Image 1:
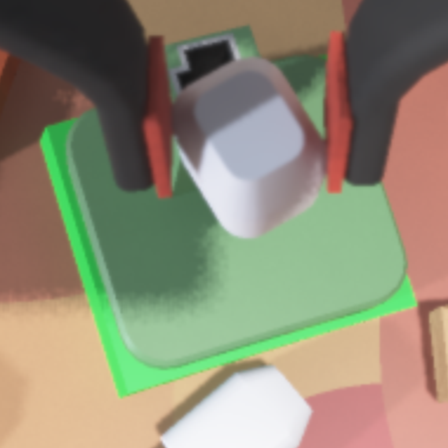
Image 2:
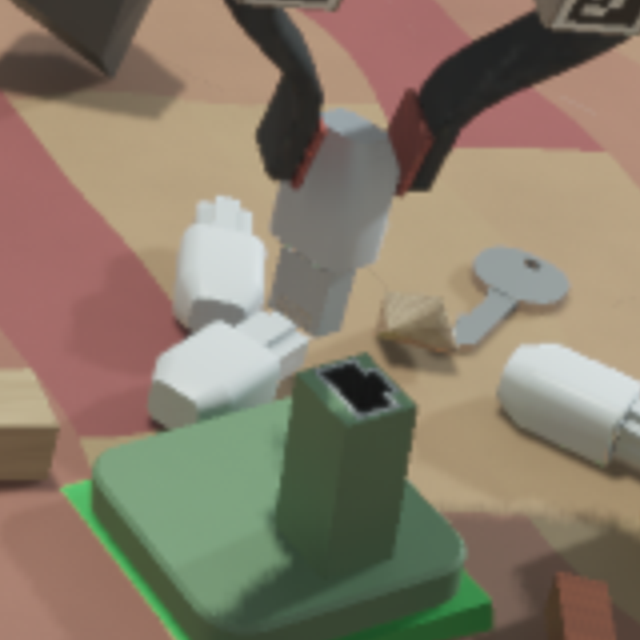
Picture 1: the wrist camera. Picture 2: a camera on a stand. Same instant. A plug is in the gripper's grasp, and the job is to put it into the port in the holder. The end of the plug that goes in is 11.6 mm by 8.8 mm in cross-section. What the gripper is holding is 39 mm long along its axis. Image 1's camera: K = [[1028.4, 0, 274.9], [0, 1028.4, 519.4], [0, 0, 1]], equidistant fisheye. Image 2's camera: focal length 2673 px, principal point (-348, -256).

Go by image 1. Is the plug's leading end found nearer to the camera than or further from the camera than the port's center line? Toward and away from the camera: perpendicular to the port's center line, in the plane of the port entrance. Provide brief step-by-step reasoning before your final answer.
Image 1: tip at (250, 185), port at (217, 79)
Image 2: tip at (303, 319), port at (356, 388)
Let g be the gap along the axis, d the offset away from image 1's camera, and s the offset to the right in image 1
s ≈ 10.0 mm
In image 1 it looks -13.6 mm out along the axis: 0.38 g + 0.92 d - 0.08 s = -13.6
In image 2 it looks 10.0 mm out along the axis: 0.79 g - 0.62 d - 0.04 s = 10.0
Solving: g = 1.7 mm, d = -14.6 mm
Answer: Nearer
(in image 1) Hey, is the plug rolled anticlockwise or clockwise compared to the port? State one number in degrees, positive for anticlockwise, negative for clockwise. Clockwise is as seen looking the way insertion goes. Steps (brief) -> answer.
Across its tip, its midline runs from (223, 201) to (276, 170)
Matched to the port, that would run from (220, 194) to (279, 177)
So it's rolled about 13° anticlockwise
Answer: 13
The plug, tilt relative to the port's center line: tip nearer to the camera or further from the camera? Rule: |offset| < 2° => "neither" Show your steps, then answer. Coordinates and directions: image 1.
If it were straight, the plug would be seen about 17° from end-on
It's seen about 10° from end-on
Its back end leans 17 - 10 = 7° nearer to the camera, so its tip points further from the camera
Answer: Further
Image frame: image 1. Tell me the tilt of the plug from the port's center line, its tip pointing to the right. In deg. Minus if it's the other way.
5
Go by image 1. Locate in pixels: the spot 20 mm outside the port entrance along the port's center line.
(234, 26)
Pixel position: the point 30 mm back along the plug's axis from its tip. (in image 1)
(249, 142)
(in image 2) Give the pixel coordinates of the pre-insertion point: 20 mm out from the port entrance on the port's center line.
(371, 295)
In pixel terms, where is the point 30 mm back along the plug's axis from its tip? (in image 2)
(340, 171)
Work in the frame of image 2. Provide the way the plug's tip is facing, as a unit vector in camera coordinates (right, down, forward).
[-0.13, 0.93, 0.34]
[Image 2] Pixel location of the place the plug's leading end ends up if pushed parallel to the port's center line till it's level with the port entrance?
(302, 326)
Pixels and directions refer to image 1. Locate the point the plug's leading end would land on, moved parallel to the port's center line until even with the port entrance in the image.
(248, 189)
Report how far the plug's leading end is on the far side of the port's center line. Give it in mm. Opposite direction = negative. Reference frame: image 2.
14.1
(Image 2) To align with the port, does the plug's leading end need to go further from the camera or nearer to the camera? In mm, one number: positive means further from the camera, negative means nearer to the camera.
-14.1
